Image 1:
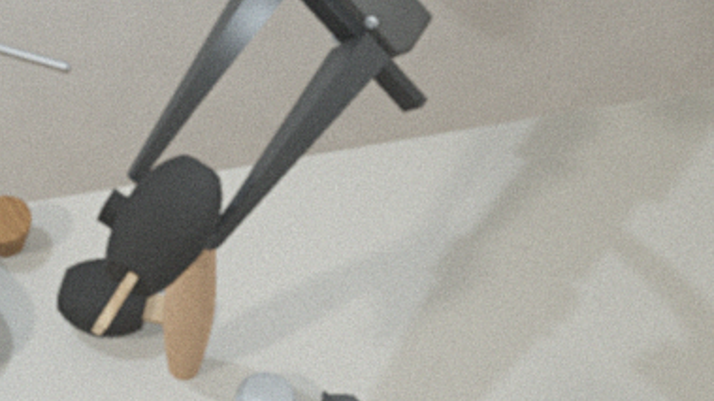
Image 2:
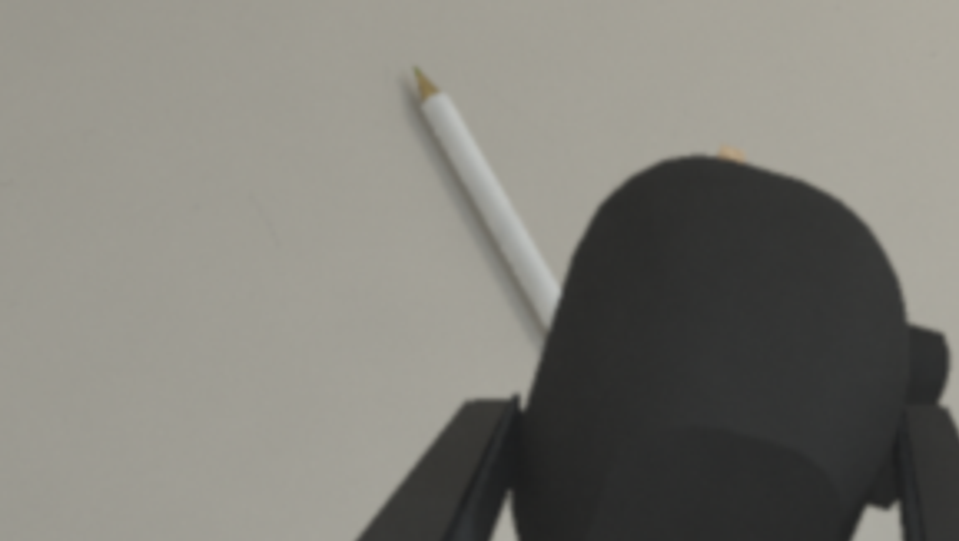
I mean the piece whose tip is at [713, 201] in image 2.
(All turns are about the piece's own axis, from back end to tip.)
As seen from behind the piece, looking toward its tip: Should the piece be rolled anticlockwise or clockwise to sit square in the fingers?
Anticlockwise
